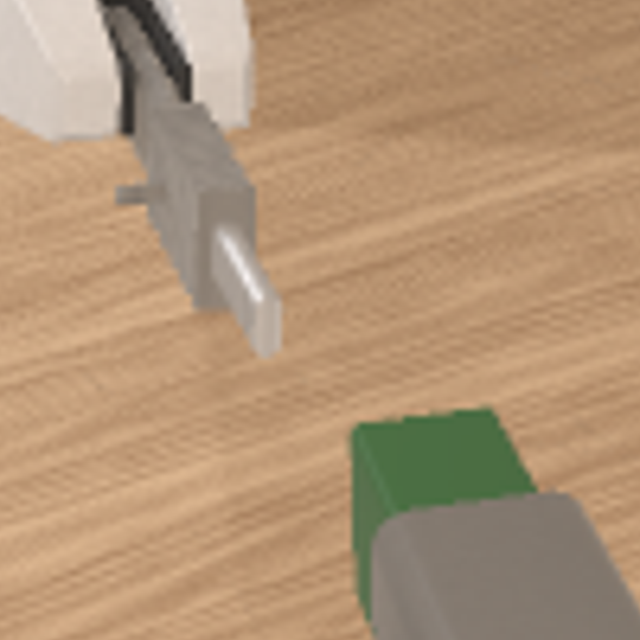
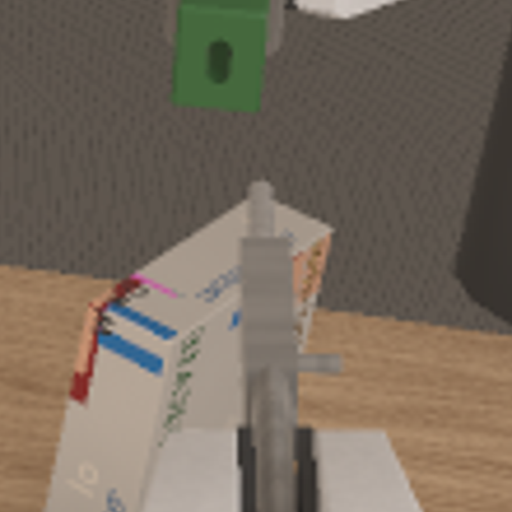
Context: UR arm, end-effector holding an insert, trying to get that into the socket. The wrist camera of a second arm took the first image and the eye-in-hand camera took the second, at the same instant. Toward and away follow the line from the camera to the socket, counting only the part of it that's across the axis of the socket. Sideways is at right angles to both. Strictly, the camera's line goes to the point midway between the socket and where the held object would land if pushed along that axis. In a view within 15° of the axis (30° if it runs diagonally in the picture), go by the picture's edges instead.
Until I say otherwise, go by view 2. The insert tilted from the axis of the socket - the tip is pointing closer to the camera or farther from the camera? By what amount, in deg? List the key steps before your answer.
Tip at [260, 201]
30 mm back along its center line: [273, 467]
If it were straight, that would be at [243, 472]
The difference has a component of 7.8 px closer to the camera
At about 12.73 px/mm, that's 7.8 / 12.73 = 0.6 mm
Its tail end leans asin(0.6 / 30) = 1° that way, so its tip points farther from the camera
So: 1° farther
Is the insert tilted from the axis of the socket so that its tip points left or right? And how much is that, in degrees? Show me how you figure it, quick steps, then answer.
Tip at [260, 201]
30 mm back along its center line: [273, 467]
If it were straight, that would be at [243, 472]
The difference has a component of 29.9 px right
At about 15.62 px/mm, that's 29.9 / 15.62 = 1.9 mm
Its tail end leans asin(1.9 / 30) = 4° that way, so its tip points left
So: 4° left
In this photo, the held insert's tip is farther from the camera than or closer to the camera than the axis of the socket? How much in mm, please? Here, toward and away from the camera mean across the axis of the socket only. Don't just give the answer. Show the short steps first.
View 2: tip at [260, 201], socket at [218, 61]
View 1: tip at [268, 327], socket at [423, 499]
Let g be the gap along the axis, d the offset away from view 2's camera, and s the offset to the right in view 2
s ≈ 4.3 mm
In view 2 it looks 10.0 mm out along the axis: 0.52 g + 0.86 d - 0.02 s = 10.0
In view 1 it looks 12.4 mm out along the axis: 0.52 g - 0.79 d + 0.31 s = 12.4
Solving: g = 20.4 mm, d = -0.6 mm
So: 0.6 mm closer
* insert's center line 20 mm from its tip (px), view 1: [190, 186]
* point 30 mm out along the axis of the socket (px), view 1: [309, 258]
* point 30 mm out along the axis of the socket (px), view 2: [196, 277]
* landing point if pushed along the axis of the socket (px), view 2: [270, 61]
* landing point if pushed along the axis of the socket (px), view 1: [341, 500]
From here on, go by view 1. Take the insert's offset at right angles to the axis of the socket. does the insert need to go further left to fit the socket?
no
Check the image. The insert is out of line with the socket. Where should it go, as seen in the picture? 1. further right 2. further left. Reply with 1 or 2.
1
